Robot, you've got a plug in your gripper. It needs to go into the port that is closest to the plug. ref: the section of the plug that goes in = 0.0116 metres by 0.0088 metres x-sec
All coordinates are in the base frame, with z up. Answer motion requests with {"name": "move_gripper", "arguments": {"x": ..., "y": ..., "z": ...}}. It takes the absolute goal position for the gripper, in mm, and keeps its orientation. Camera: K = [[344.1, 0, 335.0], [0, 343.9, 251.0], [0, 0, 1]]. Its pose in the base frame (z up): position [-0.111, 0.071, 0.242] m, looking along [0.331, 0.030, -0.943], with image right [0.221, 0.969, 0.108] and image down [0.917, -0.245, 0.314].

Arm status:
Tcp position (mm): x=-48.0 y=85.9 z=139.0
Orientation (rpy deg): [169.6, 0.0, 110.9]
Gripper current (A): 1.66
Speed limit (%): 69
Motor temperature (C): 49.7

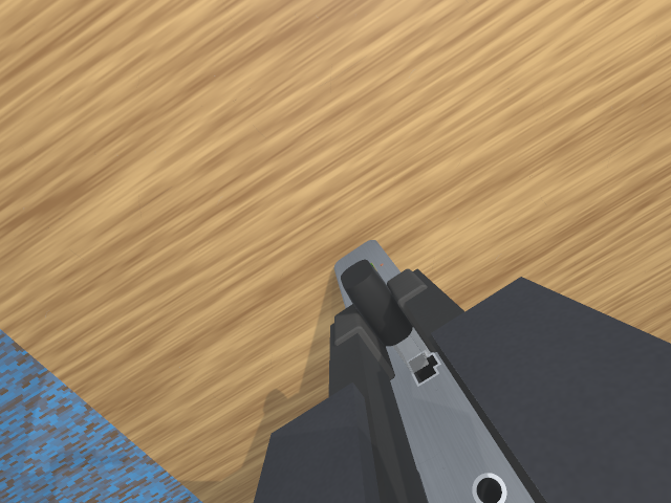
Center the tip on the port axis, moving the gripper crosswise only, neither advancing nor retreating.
{"name": "move_gripper", "arguments": {"x": -48.0, "y": 85.9, "z": 139.0}}
